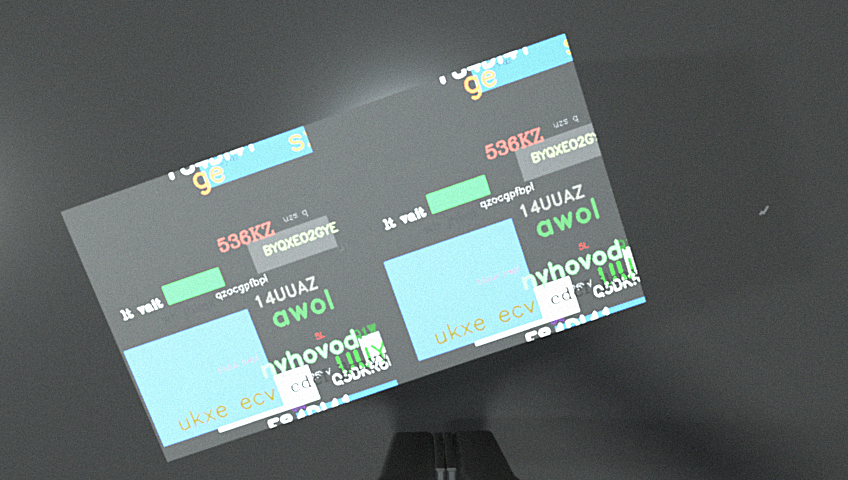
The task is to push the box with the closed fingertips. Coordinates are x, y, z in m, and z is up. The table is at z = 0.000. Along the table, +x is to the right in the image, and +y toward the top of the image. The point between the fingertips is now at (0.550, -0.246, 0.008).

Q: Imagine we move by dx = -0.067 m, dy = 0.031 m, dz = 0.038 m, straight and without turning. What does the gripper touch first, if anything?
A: The box

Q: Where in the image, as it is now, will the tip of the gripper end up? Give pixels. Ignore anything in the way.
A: (9, 389)

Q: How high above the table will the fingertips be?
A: 0.045 m
